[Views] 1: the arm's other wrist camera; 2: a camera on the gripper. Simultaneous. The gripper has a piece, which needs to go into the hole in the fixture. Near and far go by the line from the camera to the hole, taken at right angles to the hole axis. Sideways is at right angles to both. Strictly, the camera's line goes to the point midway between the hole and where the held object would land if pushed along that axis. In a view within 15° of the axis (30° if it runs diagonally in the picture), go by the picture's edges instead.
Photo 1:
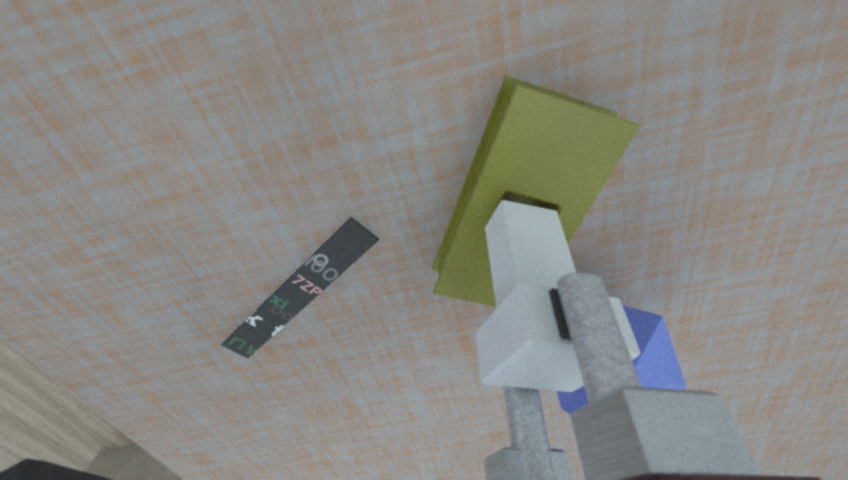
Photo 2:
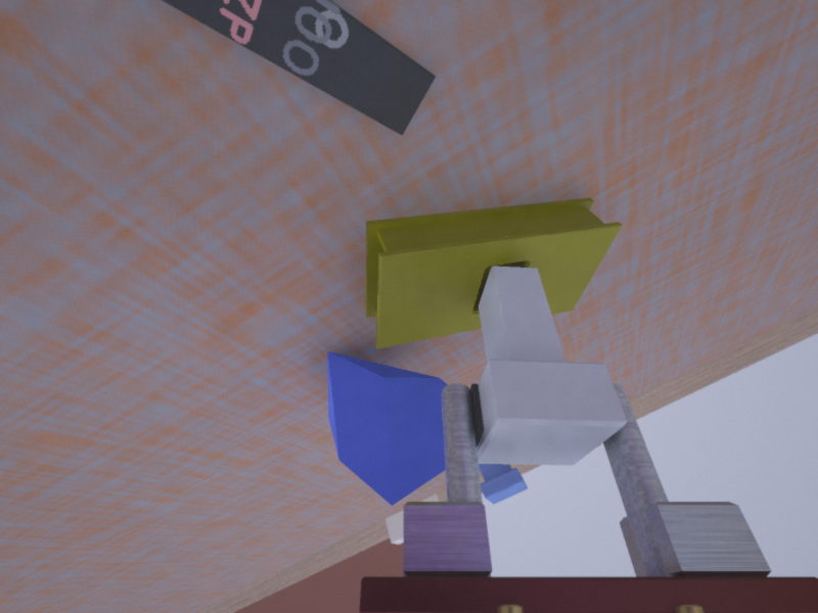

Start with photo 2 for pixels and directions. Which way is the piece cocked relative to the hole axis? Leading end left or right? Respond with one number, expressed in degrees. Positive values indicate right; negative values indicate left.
16

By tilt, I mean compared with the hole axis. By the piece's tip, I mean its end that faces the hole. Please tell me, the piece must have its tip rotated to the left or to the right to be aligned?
To the left.

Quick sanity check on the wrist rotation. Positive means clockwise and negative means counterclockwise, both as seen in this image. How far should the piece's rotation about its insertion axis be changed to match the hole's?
2°

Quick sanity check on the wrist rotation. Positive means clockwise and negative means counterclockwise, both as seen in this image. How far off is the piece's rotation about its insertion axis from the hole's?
-2°

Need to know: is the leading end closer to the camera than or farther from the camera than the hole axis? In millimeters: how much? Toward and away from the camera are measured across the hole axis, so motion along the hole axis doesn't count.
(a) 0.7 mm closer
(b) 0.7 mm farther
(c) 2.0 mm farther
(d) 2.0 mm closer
d

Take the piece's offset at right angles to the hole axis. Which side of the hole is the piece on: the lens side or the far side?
the lens side

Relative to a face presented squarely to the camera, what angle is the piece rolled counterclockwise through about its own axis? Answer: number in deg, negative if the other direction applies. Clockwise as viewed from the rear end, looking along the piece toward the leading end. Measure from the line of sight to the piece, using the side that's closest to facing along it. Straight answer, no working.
-23

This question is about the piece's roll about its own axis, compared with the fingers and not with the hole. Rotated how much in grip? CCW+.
-4°
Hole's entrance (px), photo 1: (524, 218)
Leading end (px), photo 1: (520, 220)
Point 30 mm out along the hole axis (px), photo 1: (546, 263)
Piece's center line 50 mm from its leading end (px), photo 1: (548, 344)
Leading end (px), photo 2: (506, 289)
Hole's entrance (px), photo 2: (499, 288)
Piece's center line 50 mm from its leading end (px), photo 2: (535, 418)
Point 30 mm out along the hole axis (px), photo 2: (541, 349)
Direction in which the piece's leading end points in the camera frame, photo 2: [0.00, -0.77, 0.63]
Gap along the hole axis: 3.3 mm
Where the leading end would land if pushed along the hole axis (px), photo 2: (502, 283)
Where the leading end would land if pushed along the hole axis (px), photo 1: (518, 216)

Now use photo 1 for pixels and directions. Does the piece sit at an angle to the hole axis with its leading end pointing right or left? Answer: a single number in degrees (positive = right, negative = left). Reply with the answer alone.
9

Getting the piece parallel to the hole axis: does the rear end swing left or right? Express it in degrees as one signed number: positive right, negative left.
9

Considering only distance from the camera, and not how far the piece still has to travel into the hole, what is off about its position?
It is too close to the camera

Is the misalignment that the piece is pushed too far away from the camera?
No
